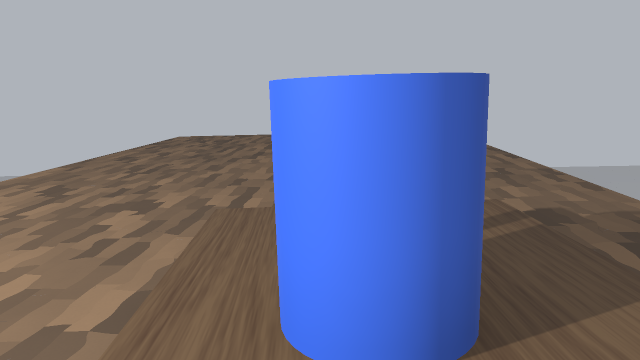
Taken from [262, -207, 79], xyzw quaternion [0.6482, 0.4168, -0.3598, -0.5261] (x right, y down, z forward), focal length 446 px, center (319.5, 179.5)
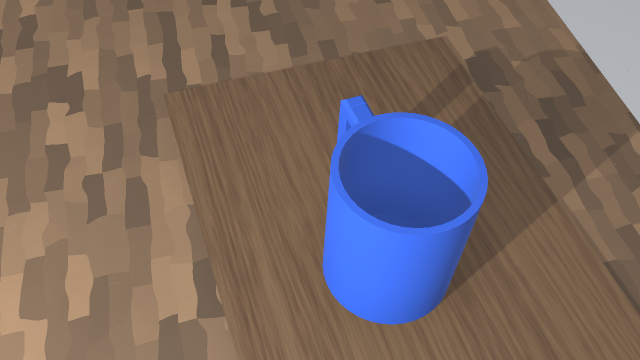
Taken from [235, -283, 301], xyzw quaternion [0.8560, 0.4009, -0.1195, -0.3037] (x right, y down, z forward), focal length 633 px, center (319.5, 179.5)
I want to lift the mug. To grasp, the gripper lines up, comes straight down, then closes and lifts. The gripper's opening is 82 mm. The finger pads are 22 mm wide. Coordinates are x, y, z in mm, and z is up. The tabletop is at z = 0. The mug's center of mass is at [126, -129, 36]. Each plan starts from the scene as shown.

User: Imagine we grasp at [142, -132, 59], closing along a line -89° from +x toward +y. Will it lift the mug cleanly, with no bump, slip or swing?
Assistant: Yes

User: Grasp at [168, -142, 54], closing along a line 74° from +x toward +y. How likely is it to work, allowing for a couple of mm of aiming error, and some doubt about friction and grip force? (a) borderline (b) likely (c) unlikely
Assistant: c
